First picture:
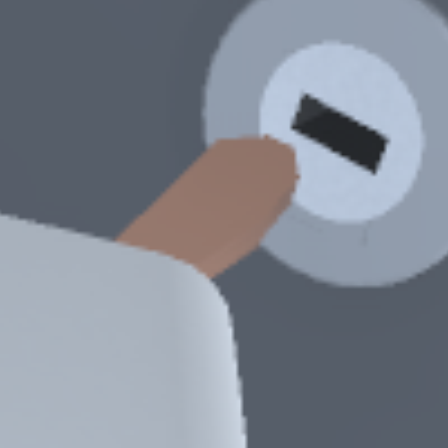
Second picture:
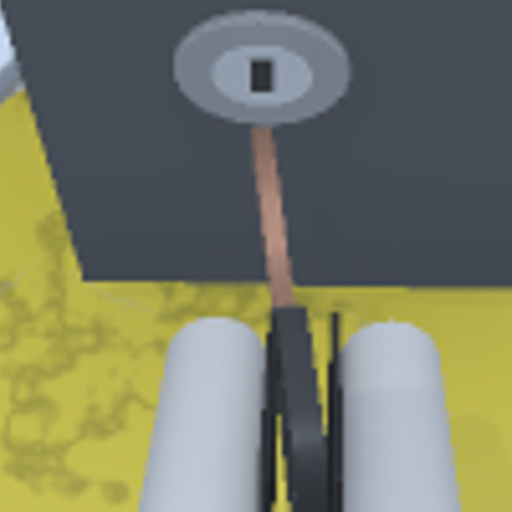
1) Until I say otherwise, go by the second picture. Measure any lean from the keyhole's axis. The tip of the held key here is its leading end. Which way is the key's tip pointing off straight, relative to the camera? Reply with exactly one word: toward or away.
away
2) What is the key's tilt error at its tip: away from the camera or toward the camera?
The tip is off by 9° away from the camera.
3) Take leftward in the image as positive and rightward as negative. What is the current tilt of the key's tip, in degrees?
7°
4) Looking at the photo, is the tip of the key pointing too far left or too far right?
It's pointing too far left.
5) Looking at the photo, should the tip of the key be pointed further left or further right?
It should be pointed further right.
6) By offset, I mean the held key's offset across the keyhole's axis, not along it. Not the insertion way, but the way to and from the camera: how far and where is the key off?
0.7 mm too far from the camera
